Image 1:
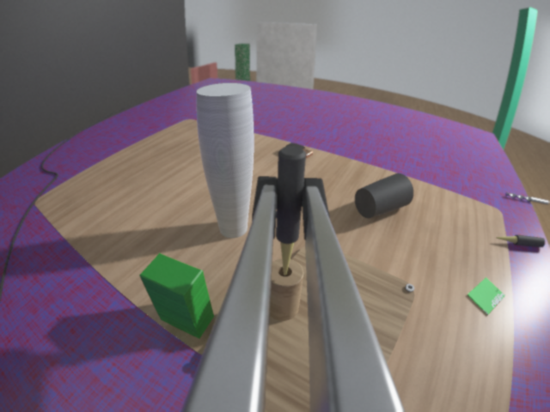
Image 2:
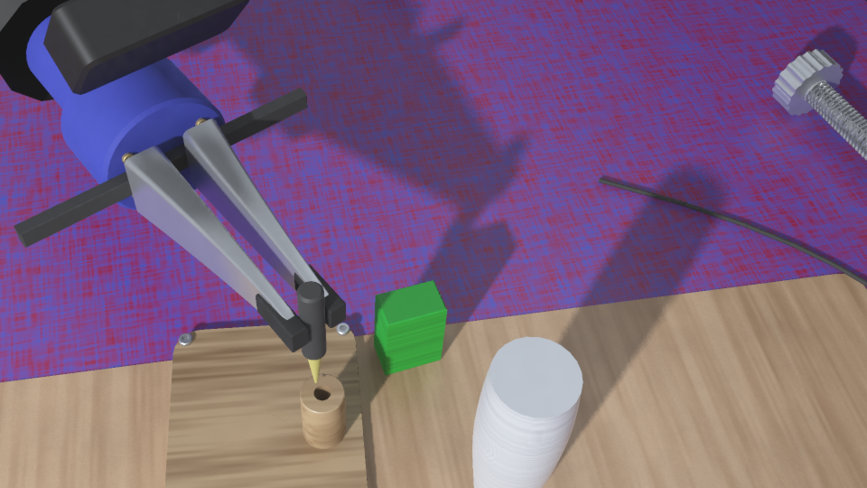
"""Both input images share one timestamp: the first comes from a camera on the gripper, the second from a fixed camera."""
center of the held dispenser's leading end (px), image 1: [285, 274]
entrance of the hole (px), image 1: [285, 271]
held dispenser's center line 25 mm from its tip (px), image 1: [287, 235]
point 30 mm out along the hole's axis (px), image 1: [287, 225]
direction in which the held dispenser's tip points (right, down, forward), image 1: [-0.02, 0.80, 0.60]
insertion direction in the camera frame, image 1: [-0.02, 0.80, 0.60]
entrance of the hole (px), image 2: [322, 392]
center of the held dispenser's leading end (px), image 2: [316, 381]
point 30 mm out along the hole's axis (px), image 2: [320, 354]
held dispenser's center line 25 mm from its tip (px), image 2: [314, 349]
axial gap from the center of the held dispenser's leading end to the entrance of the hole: 3 mm
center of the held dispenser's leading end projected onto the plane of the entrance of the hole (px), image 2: [316, 385]
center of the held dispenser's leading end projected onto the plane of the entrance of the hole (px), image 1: [284, 278]
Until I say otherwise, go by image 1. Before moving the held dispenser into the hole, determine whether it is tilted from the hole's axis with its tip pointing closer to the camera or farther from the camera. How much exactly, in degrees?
0°
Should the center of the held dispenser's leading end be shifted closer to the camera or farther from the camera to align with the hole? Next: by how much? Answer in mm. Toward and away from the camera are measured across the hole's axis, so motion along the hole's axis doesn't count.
4 mm farther
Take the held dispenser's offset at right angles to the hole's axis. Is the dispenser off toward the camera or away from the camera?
toward the camera
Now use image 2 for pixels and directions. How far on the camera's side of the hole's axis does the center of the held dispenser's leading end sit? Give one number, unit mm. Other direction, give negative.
-4
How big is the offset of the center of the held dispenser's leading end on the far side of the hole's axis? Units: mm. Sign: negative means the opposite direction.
4
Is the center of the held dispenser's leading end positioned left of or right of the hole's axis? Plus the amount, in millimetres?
2 mm left
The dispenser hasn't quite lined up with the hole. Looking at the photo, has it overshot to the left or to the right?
It has overshot to the left.
